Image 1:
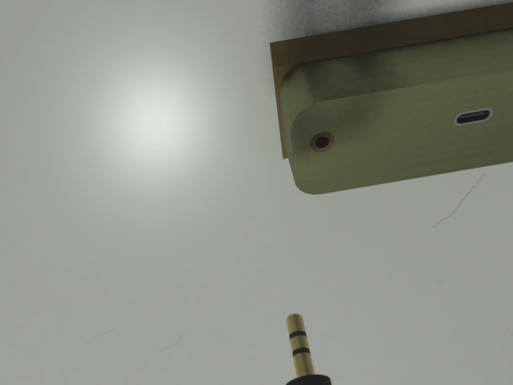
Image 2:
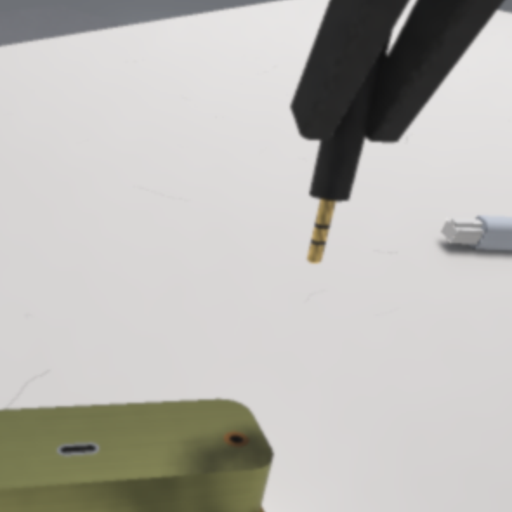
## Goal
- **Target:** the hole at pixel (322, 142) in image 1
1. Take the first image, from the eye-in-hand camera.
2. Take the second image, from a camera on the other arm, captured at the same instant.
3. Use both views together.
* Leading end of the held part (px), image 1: (293, 316)
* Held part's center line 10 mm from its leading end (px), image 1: (303, 363)
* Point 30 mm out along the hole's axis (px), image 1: (355, 227)
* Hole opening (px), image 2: (236, 439)
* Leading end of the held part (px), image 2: (313, 262)
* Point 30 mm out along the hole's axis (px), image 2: (255, 331)
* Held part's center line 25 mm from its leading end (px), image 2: (342, 137)
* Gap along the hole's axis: 41.4 mm
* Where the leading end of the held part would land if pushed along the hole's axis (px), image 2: (278, 410)
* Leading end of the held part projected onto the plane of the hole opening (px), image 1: (267, 184)
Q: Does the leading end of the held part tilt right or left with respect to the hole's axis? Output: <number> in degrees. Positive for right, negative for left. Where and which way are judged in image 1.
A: 0
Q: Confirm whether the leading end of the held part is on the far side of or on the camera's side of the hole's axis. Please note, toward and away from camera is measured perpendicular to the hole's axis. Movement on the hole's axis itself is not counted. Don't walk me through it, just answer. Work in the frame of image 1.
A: Far side
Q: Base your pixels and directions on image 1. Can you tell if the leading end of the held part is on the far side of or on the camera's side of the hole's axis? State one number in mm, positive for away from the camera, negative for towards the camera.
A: 9.1
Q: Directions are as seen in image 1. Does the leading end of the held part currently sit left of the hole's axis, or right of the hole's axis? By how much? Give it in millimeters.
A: Left, 17.6 mm
